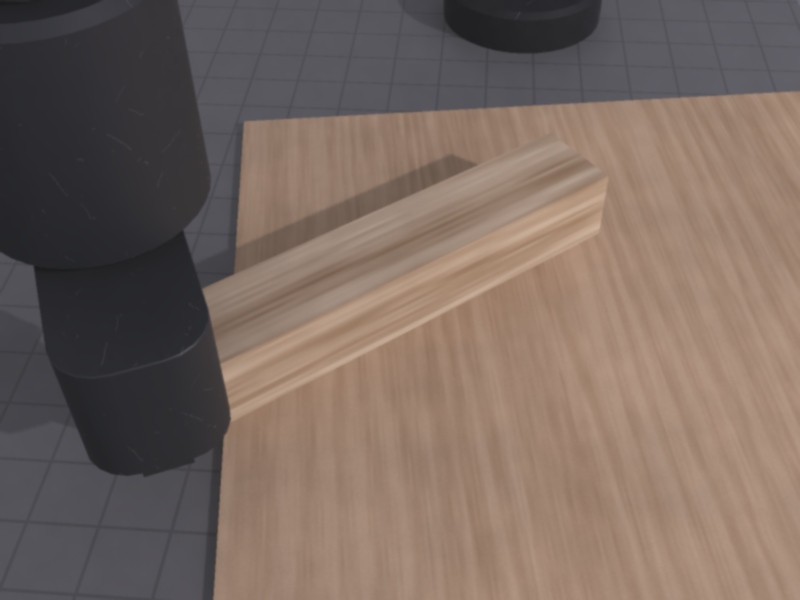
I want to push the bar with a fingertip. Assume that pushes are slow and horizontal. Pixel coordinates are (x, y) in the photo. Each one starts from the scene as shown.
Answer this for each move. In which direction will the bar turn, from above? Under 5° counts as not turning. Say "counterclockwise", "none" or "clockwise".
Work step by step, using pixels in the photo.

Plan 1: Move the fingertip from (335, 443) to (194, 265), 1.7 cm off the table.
Center of mass: (400, 266)
Looking along the push, its line passes 6.8 cm left of the center of mass.
Pushing on the left turns it clockwise.
Answer: clockwise

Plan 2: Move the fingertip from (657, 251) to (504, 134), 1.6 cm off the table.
Center of mass: (400, 266)
Looking along the push, its line passes 9.0 cm right of the center of mass.
Pushing on the right turns it counterclockwise.
Answer: counterclockwise
